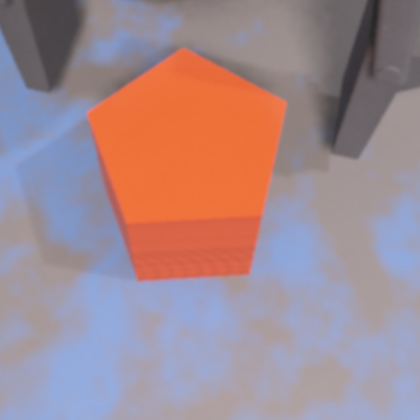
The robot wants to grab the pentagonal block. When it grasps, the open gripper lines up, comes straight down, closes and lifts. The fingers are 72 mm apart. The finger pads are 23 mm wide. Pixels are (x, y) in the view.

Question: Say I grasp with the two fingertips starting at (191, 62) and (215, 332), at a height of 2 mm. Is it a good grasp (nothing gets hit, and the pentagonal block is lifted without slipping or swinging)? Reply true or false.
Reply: true
